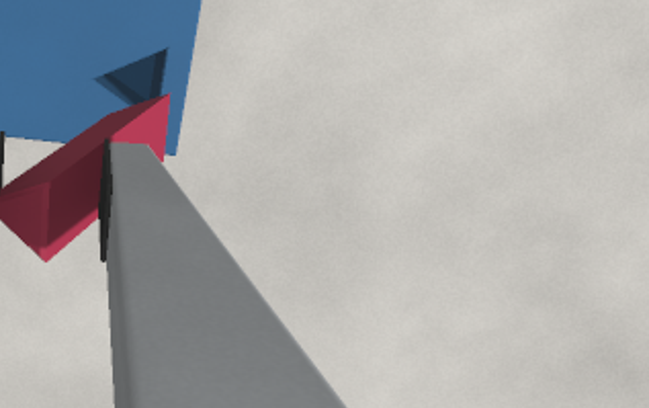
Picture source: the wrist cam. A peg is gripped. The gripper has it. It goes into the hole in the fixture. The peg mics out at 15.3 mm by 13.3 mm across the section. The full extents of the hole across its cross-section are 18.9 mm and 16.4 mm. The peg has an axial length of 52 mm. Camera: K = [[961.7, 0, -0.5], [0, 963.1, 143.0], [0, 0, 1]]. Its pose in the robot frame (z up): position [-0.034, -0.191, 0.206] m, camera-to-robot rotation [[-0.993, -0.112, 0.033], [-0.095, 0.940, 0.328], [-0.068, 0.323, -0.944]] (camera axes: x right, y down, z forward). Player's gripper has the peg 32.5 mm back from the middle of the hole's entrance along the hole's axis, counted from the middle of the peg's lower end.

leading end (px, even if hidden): x=148, y=121
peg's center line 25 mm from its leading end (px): x=94, y=162
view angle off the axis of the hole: 15.9°
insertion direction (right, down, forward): [0.07, -0.32, 0.94]
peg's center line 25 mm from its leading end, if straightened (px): x=159, y=162
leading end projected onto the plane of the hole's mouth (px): x=138, y=80
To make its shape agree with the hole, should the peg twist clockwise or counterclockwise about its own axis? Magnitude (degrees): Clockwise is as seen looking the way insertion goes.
2.7° clockwise
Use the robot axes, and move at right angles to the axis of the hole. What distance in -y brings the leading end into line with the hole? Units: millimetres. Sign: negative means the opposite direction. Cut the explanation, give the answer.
-1
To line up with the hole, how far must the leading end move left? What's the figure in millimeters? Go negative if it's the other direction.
0
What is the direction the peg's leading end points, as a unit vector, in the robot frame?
[-0.46, -0.10, -0.88]
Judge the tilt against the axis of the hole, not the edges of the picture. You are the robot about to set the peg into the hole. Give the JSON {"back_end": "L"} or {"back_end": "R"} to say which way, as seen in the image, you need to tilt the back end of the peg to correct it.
{"back_end": "R"}
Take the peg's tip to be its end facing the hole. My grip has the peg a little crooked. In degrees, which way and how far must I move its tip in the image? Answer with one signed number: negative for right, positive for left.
28.0°
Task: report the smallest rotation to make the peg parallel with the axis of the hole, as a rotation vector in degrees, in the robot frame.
[6, -28, 0]
